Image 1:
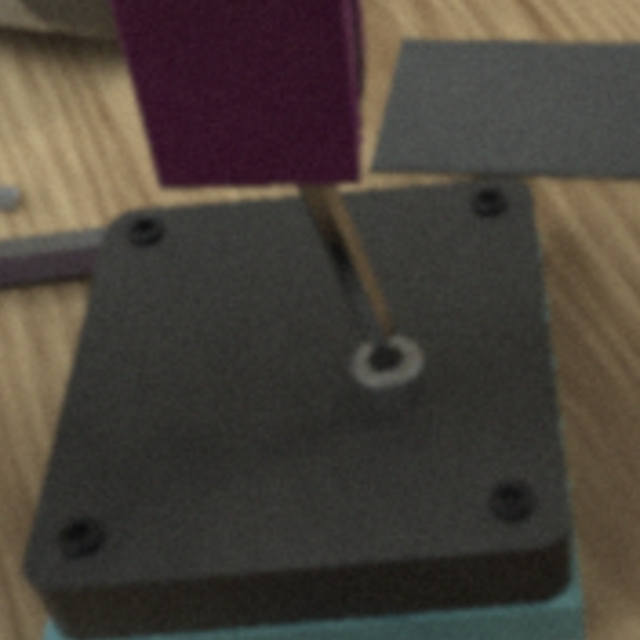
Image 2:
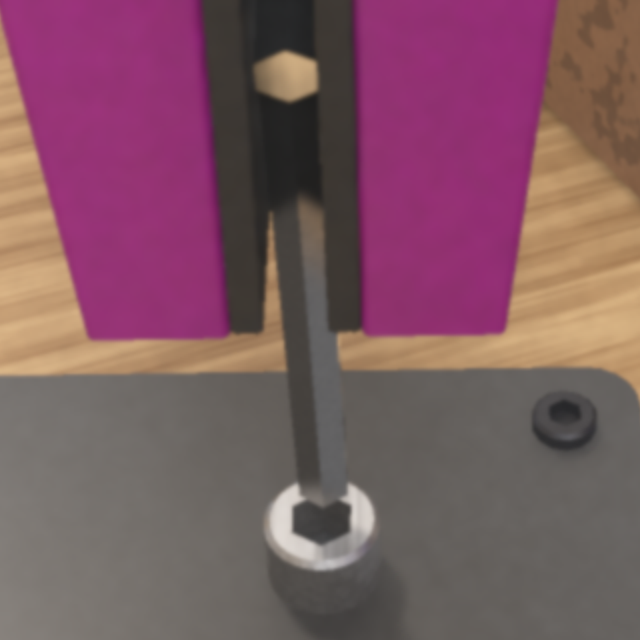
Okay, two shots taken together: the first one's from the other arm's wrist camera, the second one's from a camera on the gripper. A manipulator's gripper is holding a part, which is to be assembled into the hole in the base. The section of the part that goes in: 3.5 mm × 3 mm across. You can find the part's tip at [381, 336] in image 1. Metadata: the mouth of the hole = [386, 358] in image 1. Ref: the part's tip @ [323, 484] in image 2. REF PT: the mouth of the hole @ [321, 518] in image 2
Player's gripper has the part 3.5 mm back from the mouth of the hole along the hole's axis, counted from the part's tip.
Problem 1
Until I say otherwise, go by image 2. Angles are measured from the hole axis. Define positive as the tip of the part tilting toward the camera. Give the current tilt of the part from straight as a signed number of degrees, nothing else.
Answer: -9.2
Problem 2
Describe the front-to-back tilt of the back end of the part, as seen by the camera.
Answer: Leaning toward the camera
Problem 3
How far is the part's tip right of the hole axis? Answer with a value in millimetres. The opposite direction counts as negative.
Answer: 0.3
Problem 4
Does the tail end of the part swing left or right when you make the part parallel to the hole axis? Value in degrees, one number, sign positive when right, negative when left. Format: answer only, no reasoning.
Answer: 0.7
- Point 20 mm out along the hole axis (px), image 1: [357, 209]
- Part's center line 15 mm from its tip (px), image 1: [334, 227]
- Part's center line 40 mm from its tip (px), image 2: [288, 56]
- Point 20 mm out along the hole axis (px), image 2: [308, 299]
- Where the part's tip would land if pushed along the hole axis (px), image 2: [325, 519]
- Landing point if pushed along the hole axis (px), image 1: [385, 360]
